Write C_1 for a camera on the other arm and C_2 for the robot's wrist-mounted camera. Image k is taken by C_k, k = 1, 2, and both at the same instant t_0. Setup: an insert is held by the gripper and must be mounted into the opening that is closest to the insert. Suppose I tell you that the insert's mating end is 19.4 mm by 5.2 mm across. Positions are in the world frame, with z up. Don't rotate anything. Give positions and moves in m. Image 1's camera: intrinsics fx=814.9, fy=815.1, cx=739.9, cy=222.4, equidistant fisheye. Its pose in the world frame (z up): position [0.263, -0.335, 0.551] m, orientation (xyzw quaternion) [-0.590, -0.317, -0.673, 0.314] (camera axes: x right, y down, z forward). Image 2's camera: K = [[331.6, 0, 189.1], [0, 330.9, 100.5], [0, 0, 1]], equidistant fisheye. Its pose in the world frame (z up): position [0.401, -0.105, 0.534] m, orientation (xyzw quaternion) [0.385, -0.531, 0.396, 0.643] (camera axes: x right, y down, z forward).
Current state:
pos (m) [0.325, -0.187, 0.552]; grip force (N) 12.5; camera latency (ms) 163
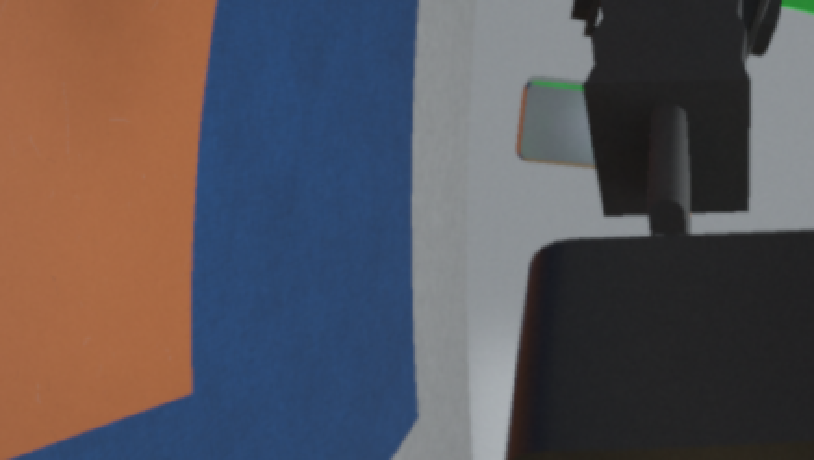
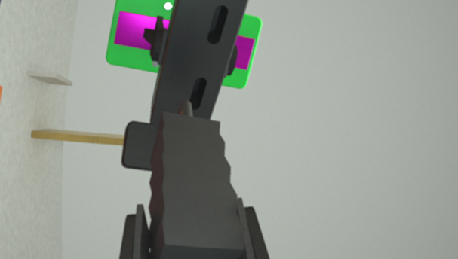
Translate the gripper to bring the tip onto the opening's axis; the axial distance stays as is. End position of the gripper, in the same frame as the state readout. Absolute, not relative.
[0.325, -0.187, 0.561]

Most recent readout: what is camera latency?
163 ms

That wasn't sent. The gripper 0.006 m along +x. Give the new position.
[0.331, -0.187, 0.552]
